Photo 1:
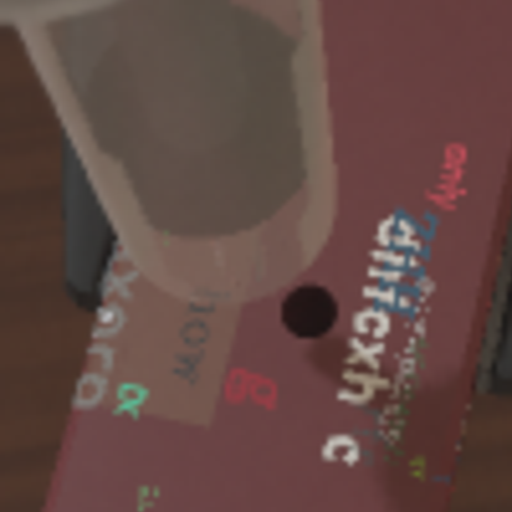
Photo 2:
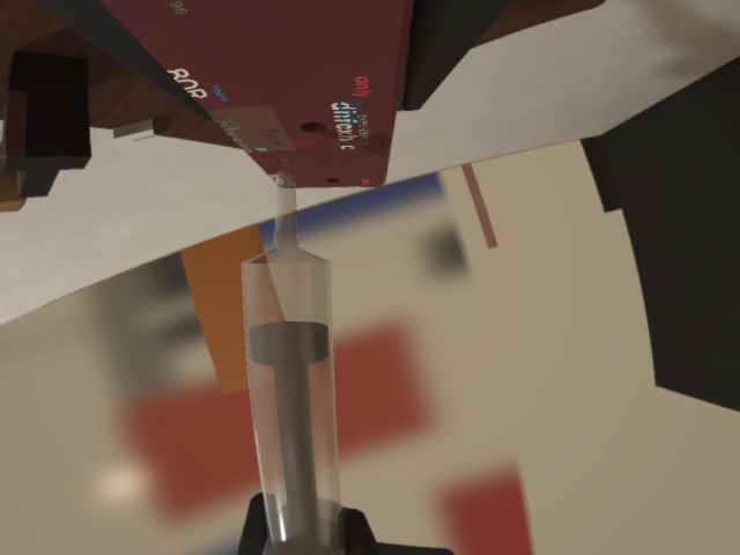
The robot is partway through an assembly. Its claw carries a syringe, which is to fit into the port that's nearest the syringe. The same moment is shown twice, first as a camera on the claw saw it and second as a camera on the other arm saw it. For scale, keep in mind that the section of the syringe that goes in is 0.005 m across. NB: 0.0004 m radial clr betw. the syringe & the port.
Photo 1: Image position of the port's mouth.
(309, 311)
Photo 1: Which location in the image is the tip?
(243, 267)
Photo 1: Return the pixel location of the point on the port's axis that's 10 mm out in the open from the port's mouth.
(304, 274)
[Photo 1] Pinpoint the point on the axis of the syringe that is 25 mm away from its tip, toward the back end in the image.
(217, 173)
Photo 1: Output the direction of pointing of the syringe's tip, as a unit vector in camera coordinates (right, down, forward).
[-0.01, 0.11, 0.99]
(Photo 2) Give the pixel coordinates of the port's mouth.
(314, 127)
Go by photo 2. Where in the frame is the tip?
(286, 173)
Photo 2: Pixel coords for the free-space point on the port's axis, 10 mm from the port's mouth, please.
(312, 170)
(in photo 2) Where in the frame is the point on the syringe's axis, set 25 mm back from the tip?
(287, 289)
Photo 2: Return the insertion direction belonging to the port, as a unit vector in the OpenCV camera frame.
[0.00, -1.00, 0.01]
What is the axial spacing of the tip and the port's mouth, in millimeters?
10
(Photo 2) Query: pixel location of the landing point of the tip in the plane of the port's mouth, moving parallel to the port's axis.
(288, 129)
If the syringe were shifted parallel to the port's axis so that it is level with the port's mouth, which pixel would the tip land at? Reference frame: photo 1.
(251, 305)
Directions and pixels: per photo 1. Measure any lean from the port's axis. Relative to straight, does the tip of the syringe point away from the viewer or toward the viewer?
away
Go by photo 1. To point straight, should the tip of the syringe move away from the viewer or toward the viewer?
toward
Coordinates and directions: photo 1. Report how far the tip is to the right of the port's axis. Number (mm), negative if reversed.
-6
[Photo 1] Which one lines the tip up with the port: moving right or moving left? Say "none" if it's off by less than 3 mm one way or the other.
right
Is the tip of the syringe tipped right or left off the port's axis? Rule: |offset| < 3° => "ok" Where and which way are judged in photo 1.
ok
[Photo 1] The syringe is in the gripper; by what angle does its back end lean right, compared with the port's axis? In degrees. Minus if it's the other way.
-1
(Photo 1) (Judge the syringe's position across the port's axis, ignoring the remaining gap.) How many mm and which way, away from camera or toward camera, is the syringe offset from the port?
2 mm away from the camera.
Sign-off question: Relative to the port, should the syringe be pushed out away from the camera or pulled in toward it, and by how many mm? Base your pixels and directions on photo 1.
In toward the camera, 2 mm
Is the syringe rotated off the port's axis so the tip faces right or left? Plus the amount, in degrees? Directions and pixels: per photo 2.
2° left
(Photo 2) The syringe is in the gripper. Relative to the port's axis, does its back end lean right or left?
right
